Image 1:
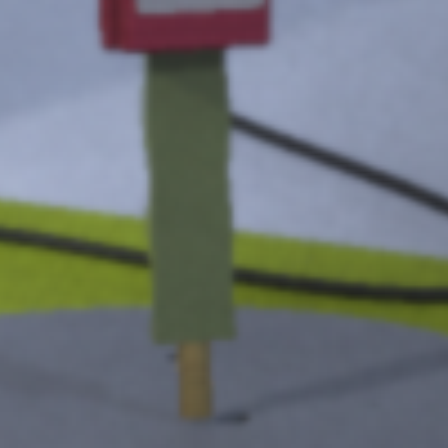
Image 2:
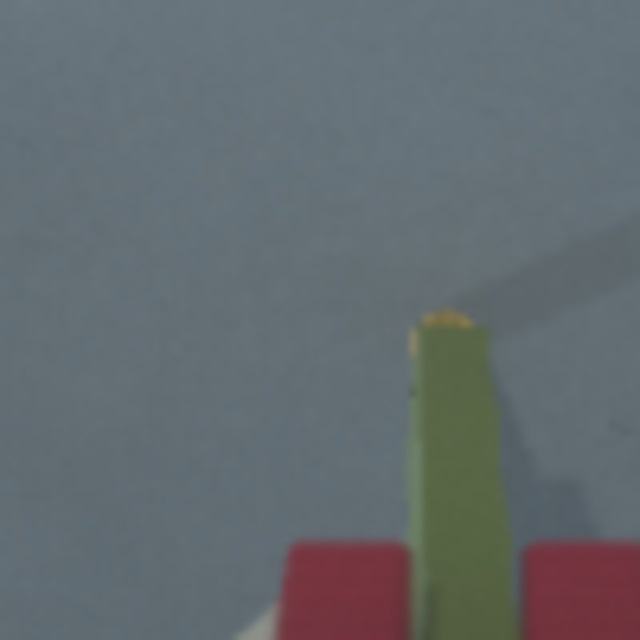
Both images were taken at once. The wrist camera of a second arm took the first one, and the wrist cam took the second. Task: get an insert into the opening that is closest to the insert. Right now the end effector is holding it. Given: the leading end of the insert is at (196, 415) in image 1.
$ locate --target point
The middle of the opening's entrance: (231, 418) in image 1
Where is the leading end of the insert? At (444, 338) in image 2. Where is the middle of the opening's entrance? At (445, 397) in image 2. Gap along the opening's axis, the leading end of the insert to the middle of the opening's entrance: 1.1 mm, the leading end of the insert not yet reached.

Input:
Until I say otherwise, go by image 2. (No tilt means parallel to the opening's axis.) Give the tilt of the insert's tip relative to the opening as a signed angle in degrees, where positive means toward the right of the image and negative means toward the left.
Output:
-2°

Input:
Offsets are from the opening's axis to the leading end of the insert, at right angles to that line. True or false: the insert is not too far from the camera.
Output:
True

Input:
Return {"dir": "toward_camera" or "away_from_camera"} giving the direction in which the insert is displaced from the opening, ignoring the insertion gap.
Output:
{"dir": "toward_camera"}

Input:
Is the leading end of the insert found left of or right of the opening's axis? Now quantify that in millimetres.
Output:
0.1 mm left
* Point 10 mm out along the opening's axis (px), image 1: (228, 347)
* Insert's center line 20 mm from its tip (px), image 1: (191, 268)
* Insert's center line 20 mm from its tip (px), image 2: (450, 459)
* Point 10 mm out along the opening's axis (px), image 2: (443, 453)
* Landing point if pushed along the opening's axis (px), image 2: (444, 333)
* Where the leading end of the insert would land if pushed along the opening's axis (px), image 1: (196, 423)

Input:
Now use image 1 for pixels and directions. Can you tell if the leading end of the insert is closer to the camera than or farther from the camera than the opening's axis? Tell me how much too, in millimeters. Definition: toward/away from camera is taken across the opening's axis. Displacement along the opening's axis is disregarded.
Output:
1.3 mm closer

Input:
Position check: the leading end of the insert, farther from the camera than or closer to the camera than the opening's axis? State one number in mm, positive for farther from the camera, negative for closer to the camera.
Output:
-1.3
